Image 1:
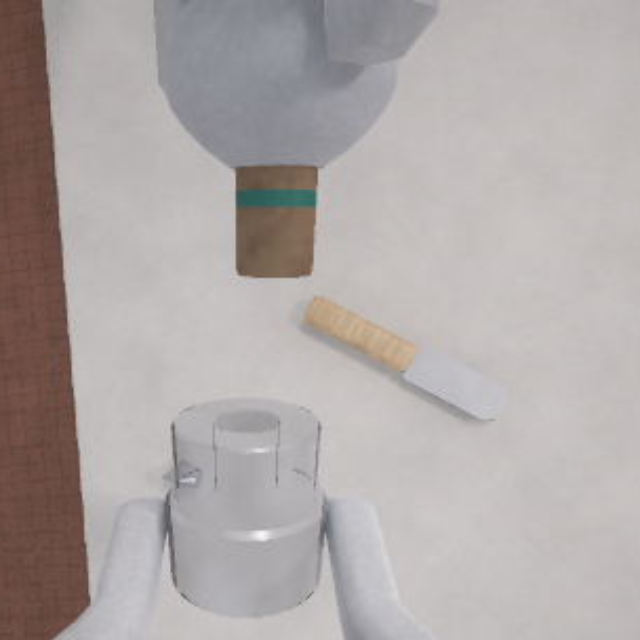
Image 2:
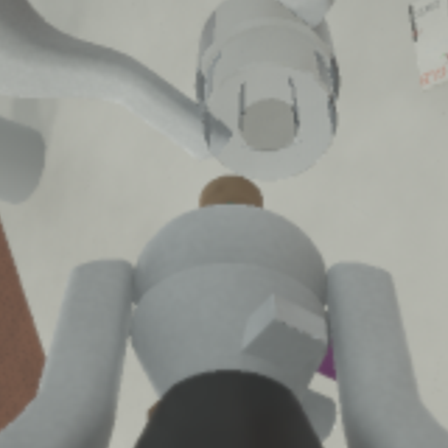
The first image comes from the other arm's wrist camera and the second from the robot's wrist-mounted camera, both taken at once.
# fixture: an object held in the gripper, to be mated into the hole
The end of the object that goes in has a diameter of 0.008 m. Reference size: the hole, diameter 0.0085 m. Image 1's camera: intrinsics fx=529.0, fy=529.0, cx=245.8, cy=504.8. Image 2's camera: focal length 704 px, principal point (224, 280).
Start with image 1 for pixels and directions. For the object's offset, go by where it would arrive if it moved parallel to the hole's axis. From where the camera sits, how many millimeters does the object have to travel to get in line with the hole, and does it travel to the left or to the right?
3.0 mm, to the left

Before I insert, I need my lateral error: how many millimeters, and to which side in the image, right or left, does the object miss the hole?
3.0 mm, right

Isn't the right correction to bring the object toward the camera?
No
